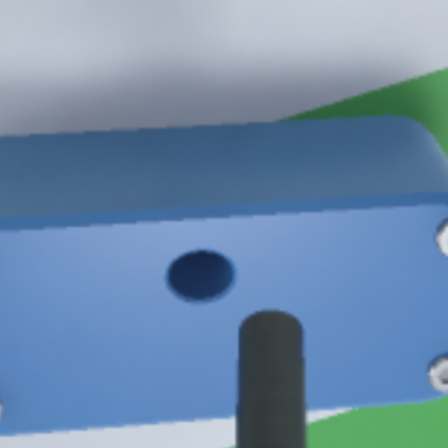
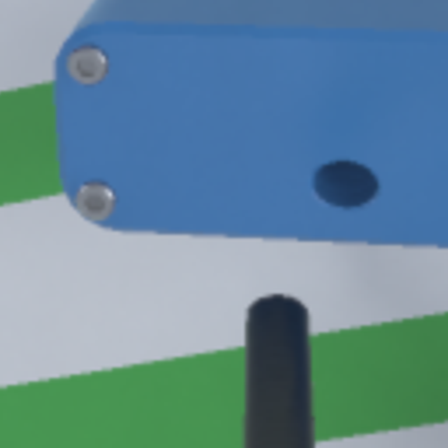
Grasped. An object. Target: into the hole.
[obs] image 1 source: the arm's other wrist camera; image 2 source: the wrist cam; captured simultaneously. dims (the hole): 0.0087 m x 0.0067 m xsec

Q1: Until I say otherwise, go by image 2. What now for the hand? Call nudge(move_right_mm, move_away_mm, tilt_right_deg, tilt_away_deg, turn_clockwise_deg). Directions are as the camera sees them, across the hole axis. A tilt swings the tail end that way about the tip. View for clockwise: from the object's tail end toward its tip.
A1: nudge(3.6, -6.1, -8, 3, -1)
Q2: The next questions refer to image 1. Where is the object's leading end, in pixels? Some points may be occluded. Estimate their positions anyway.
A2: (271, 332)
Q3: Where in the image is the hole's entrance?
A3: (201, 276)
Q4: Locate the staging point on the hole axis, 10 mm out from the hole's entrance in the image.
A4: (211, 311)
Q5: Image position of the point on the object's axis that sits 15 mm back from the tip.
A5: (271, 396)
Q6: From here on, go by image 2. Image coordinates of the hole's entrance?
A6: (344, 185)
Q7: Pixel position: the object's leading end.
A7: (277, 315)
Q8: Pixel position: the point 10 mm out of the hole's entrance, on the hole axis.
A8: (335, 219)
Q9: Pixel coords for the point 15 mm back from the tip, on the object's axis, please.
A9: (278, 380)
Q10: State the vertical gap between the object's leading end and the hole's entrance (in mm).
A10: 26.4
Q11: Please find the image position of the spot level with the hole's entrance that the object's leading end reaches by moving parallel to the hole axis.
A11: (306, 218)
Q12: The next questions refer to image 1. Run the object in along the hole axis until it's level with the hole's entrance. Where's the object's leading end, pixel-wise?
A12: (239, 237)
